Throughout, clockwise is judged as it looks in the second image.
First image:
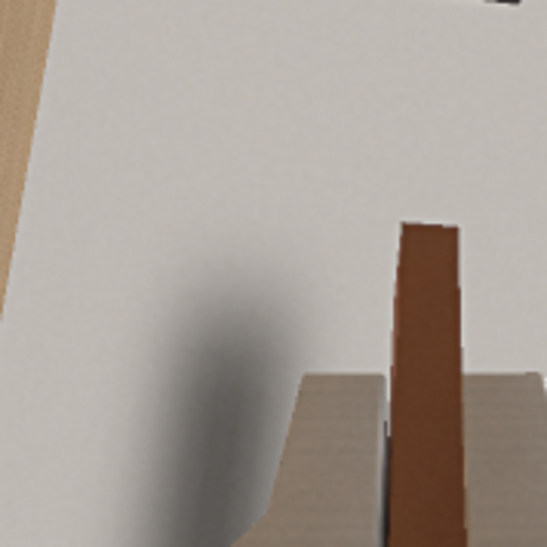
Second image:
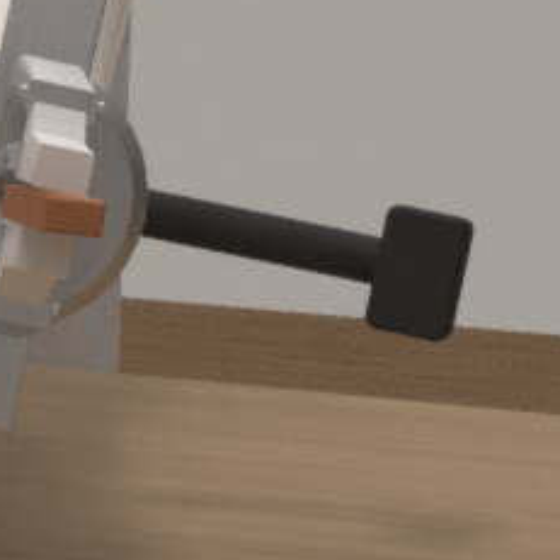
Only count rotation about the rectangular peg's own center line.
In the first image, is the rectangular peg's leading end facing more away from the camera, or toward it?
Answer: Away
